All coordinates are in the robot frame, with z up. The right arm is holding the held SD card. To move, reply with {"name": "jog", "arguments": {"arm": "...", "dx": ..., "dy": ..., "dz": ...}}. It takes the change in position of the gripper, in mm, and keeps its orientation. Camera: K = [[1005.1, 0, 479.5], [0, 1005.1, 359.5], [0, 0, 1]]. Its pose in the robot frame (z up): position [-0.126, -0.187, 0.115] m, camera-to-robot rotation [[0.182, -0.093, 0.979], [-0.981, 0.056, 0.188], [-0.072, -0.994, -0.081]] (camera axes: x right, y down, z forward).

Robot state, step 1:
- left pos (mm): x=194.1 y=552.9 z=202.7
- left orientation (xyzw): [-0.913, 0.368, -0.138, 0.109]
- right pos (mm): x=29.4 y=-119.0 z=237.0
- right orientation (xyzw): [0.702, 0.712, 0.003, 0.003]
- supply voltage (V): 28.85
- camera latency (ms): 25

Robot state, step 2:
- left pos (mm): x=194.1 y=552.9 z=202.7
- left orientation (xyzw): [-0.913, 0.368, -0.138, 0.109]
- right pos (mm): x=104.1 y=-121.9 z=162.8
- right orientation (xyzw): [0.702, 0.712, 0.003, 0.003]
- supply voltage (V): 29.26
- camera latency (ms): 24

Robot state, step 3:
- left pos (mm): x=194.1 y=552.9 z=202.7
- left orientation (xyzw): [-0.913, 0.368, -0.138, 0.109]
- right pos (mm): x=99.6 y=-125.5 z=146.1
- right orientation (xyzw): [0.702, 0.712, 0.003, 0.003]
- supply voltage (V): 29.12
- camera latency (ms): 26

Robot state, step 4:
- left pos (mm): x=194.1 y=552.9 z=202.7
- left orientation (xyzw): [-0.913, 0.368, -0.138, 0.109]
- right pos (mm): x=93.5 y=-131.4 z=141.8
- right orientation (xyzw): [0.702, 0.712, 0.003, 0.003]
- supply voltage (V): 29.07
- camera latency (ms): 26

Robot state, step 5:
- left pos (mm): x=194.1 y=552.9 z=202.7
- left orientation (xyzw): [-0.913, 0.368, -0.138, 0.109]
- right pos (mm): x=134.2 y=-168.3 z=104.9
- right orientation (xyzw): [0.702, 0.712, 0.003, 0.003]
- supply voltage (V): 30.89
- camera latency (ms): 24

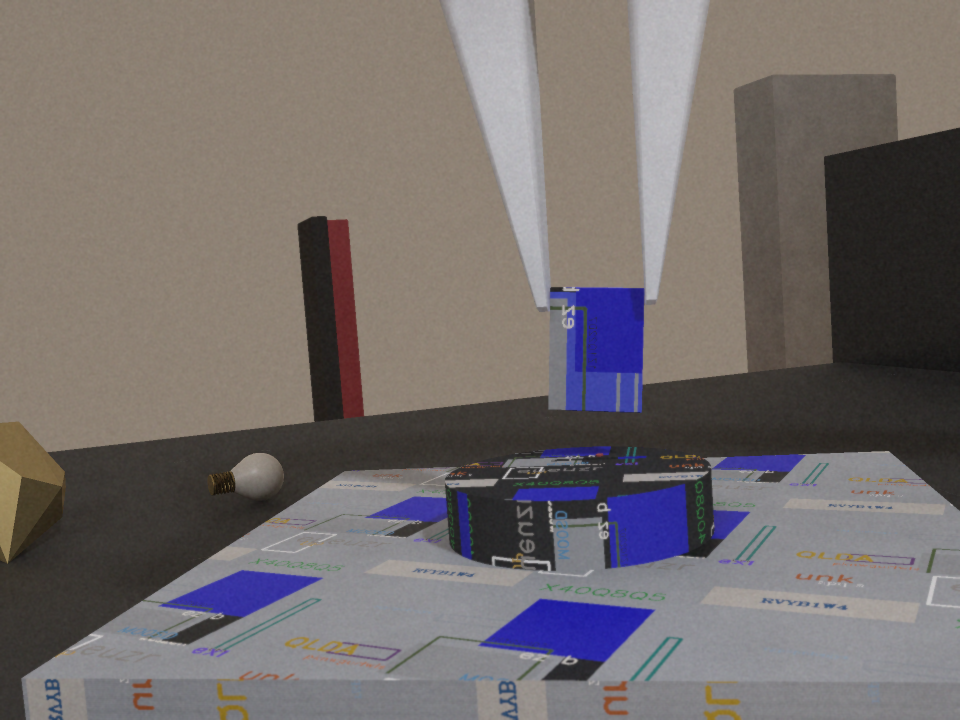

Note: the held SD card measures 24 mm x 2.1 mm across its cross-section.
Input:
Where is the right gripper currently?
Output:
x=134.2 y=-168.3 z=104.9
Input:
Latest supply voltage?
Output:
30.89 V
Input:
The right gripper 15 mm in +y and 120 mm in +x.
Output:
{"name": "jog", "arguments": {"arm": "right", "dx": 120.0, "dy": 15.0, "dz": 0.0}}
